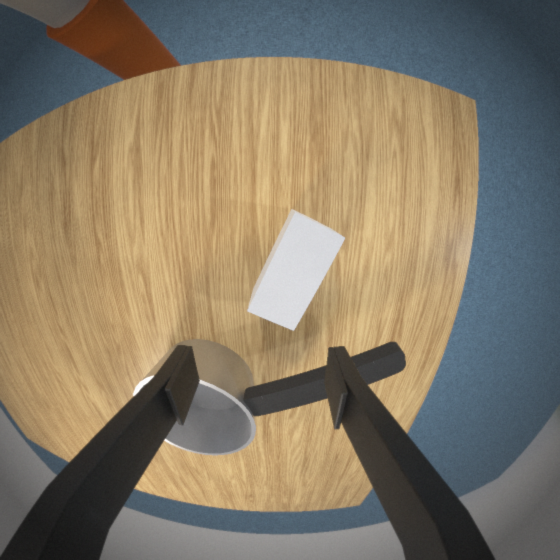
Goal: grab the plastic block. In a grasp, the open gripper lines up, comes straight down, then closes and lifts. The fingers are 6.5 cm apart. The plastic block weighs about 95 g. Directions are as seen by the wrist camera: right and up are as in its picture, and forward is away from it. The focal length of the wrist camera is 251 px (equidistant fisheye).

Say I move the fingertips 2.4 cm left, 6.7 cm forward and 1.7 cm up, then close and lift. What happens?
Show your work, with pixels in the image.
Open fingertips: (194, 312) and (278, 313)
Their height above the table: 2.6 cm
Way in: a finger hits the plastic block at (279, 324).
Answer: A finger hits the plastic block on the way in.

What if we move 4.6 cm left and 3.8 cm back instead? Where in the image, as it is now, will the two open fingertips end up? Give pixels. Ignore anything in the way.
(78, 376) and (212, 399)

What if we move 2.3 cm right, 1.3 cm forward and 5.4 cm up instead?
(243, 259) and (364, 258)

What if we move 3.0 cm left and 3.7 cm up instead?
(140, 291) and (263, 292)

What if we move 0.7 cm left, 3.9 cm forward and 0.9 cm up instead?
(204, 330) and (304, 331)

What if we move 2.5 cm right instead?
(244, 366) and (372, 362)

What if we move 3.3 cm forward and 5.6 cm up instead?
(211, 257) and (317, 256)

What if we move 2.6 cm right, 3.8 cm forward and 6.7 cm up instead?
(254, 241) and (356, 241)

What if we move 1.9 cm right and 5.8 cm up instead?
(231, 247) and (365, 248)
